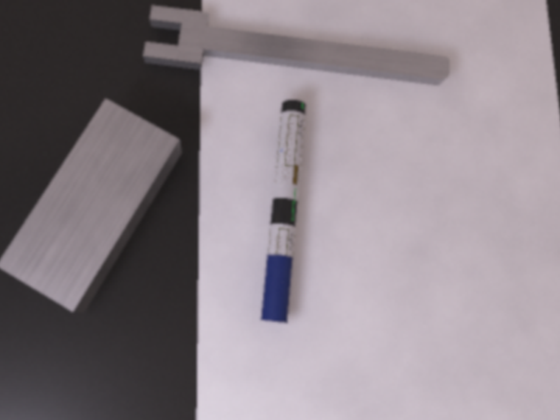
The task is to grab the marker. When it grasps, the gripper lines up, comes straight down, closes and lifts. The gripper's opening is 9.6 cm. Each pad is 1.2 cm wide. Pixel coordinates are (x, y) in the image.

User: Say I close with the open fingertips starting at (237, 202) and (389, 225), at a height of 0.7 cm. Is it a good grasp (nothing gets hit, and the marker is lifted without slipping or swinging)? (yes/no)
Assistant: yes
